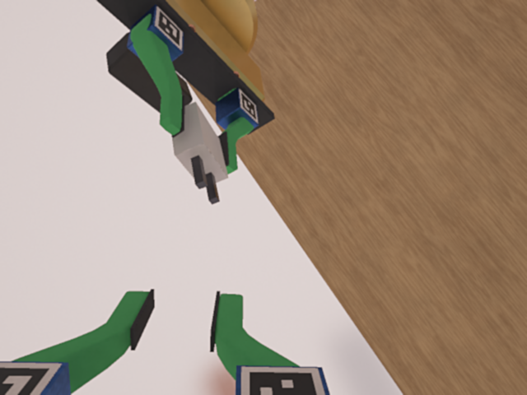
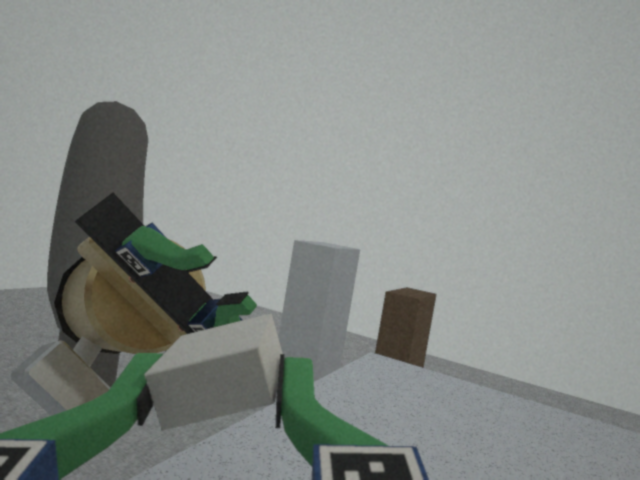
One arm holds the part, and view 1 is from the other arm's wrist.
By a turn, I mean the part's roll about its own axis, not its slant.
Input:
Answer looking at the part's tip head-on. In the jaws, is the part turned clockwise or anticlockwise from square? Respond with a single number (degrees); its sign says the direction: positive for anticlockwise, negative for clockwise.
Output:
-17
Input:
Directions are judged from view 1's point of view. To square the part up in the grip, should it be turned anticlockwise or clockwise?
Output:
Anticlockwise
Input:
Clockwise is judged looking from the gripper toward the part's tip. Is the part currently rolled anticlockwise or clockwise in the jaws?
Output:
Anticlockwise
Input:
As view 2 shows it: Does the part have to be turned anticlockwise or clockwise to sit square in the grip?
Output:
Clockwise
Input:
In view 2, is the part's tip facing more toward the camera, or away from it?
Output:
Away
